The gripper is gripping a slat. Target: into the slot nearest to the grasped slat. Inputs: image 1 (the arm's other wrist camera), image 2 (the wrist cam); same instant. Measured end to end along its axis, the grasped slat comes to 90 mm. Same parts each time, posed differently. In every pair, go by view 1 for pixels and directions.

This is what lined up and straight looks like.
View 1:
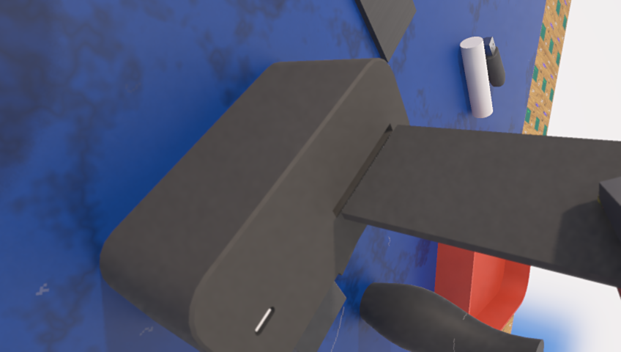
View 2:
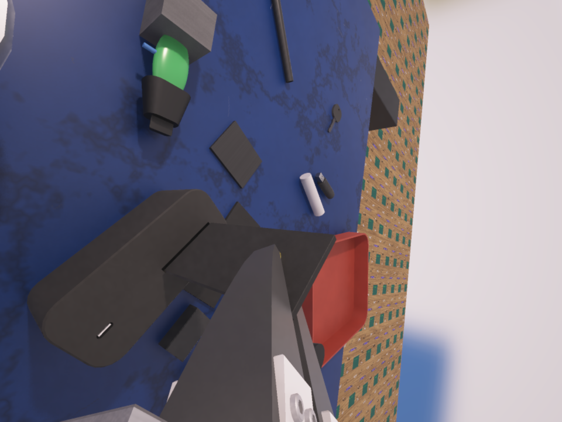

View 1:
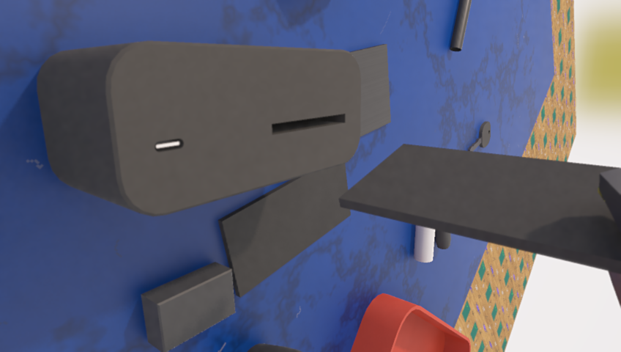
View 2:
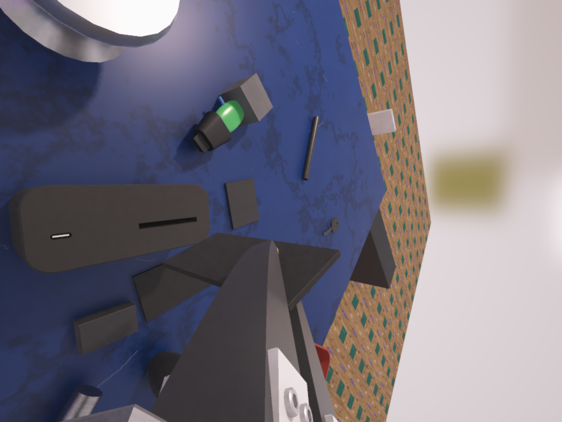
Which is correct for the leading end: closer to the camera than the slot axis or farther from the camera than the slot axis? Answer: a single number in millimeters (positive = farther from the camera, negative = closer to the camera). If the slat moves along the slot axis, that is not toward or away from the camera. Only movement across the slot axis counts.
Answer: 2.5

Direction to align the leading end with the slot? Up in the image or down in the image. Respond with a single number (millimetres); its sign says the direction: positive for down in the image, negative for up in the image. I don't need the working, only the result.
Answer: -14.2

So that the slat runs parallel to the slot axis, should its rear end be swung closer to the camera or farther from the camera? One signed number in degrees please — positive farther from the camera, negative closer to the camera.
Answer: 0

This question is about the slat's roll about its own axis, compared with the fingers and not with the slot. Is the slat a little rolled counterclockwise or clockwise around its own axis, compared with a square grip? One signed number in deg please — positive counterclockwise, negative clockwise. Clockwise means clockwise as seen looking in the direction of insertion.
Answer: -19

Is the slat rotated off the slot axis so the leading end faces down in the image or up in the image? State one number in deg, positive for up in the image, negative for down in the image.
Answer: 0

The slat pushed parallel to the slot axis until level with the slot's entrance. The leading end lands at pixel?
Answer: [311, 162]

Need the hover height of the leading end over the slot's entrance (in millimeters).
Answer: 26.9

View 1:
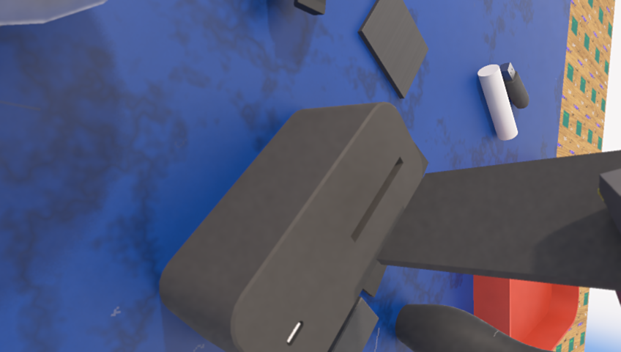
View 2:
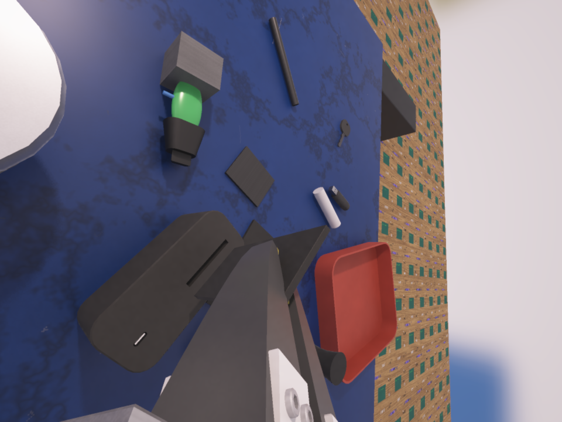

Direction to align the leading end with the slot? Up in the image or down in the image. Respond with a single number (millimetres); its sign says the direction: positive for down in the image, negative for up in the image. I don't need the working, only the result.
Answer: -5.8

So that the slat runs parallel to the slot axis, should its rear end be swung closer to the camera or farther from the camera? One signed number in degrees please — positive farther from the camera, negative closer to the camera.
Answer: 10

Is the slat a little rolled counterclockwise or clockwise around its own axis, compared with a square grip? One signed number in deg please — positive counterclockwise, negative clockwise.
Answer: 0

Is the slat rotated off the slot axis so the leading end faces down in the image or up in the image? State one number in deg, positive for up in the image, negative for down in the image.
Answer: -7

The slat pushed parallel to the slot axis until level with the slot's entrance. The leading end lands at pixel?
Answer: [377, 212]

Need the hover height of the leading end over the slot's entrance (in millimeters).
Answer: 11.6

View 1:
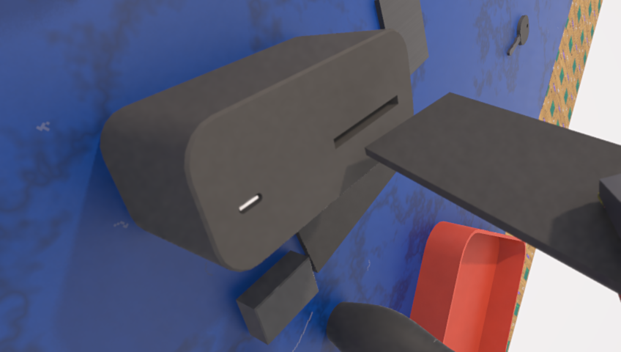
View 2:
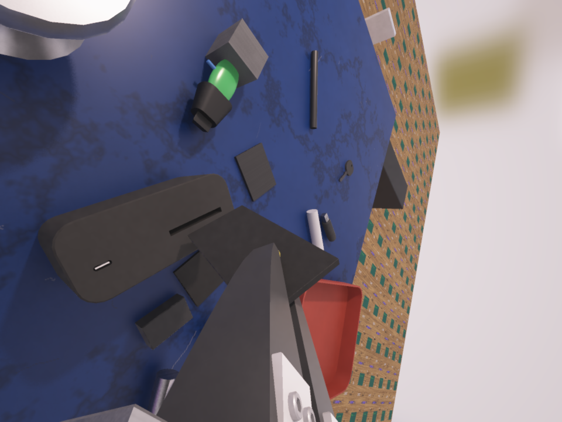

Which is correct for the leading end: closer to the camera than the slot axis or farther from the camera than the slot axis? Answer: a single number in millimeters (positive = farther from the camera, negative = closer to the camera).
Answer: 6.9

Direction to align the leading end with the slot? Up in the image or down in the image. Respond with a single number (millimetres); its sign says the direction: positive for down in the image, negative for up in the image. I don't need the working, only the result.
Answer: 0.3

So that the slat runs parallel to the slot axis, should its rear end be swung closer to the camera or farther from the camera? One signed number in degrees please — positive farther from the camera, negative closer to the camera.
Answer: 13

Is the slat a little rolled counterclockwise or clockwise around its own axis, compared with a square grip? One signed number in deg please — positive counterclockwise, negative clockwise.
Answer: -9

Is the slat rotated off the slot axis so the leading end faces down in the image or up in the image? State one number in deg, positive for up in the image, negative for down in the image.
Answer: 14

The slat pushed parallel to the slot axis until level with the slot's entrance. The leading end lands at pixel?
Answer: [379, 119]

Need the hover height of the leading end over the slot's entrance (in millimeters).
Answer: 12.0

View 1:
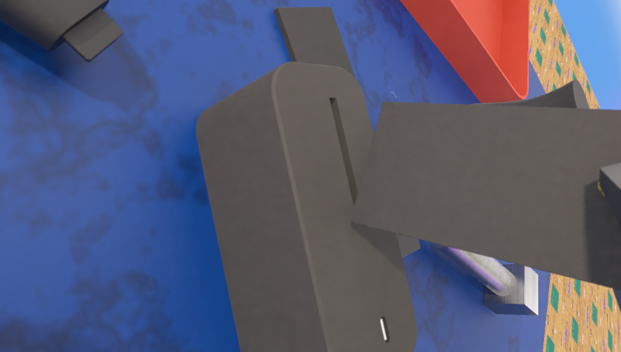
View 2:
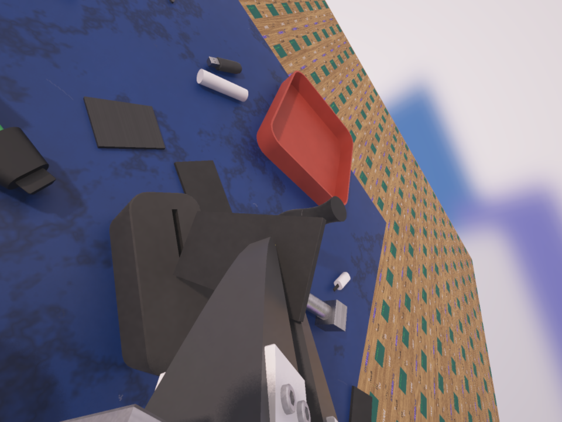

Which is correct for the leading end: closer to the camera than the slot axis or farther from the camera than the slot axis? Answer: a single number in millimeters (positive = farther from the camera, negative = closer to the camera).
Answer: 0.6

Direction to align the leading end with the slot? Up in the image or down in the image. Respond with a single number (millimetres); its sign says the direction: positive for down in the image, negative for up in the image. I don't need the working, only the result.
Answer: -3.6

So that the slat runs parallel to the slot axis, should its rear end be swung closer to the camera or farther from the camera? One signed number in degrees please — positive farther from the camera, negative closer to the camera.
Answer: -2

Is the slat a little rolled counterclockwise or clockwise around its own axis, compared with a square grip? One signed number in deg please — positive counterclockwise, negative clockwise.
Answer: 28

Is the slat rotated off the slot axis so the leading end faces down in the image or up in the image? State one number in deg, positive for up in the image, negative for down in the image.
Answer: 20

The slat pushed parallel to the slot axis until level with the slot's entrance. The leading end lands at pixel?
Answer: [350, 166]

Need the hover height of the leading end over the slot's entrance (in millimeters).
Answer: 8.0
